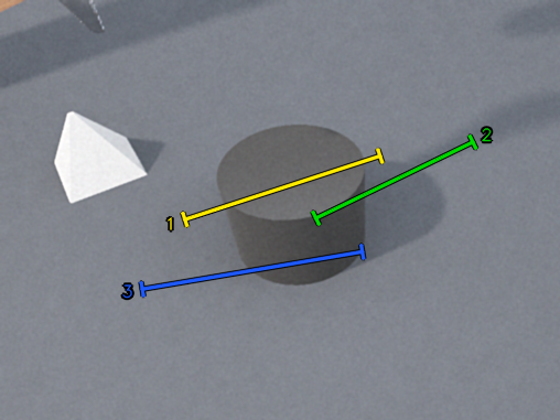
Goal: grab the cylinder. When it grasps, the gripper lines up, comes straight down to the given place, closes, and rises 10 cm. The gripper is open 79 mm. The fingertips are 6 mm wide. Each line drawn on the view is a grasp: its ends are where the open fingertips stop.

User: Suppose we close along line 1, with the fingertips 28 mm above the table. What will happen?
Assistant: It's held firmly, and lifts cleanly.
